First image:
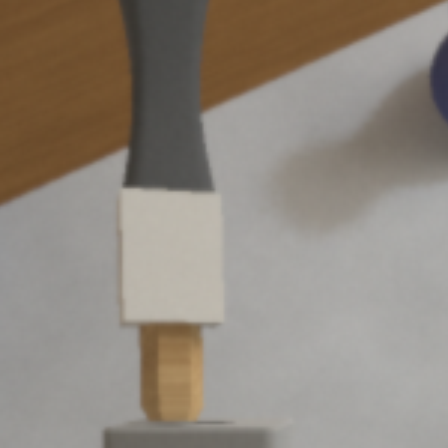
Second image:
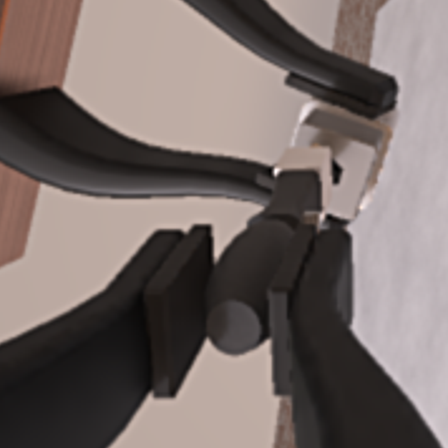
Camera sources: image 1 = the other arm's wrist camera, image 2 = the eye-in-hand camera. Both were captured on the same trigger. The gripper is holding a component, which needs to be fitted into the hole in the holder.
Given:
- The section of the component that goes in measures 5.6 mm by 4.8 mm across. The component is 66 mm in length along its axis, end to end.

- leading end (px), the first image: [173, 421]
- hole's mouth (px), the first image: [205, 422]
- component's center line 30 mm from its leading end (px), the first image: [166, 102]
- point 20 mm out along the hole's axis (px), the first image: [204, 213]
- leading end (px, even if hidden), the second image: [317, 156]
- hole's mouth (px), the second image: [327, 172]
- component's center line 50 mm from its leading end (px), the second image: [261, 270]
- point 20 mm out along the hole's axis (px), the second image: [303, 211]
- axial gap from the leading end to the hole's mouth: 0.3 mm
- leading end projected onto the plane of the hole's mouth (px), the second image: [317, 155]
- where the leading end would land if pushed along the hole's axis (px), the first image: [173, 423]

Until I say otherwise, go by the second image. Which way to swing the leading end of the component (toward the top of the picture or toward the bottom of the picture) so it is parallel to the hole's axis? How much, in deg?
up, 1°

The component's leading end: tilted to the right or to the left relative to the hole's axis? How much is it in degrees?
left, 3°

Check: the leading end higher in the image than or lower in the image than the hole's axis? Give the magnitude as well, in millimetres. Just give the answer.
higher, 3.1 mm

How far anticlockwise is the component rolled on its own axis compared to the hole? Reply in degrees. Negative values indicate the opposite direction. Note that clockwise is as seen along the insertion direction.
+19

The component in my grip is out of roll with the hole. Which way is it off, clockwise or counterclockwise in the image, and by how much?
Counterclockwise, by 19°.

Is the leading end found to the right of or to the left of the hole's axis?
left

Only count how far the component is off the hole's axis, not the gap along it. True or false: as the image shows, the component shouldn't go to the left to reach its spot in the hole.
True
